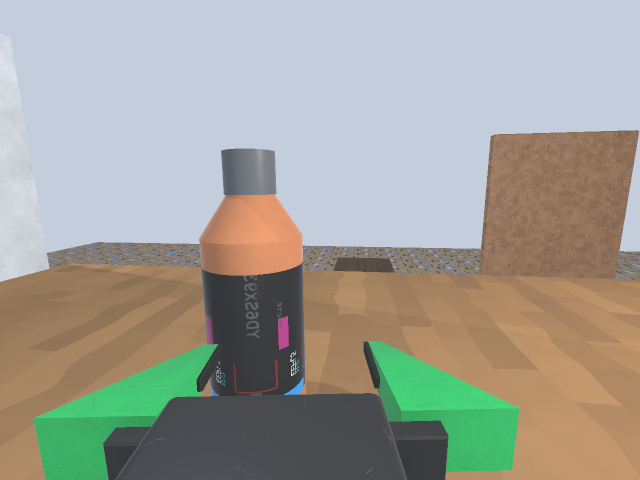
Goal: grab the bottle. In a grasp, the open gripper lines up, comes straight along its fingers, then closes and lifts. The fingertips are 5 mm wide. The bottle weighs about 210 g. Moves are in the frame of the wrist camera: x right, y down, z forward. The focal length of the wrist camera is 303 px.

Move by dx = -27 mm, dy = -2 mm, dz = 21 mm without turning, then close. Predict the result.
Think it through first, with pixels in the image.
Open fingertips: (183, 328) and (304, 326)
Their height above the table: 62 mm
Way in: clear.
The fingers overlap it by 4 mm from their tips.
They only catch its edge, so the first finger pushes it aside.
Answer: A finger catches its edge, and pushes it aside.

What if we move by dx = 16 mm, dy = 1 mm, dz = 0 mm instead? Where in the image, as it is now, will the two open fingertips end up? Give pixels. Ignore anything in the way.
(260, 350) and (400, 348)

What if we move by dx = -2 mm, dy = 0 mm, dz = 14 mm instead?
(228, 337) and (355, 335)

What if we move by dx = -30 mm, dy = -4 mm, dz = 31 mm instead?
(185, 320) and (299, 318)

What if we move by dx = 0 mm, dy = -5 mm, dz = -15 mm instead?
(211, 350) and (368, 347)
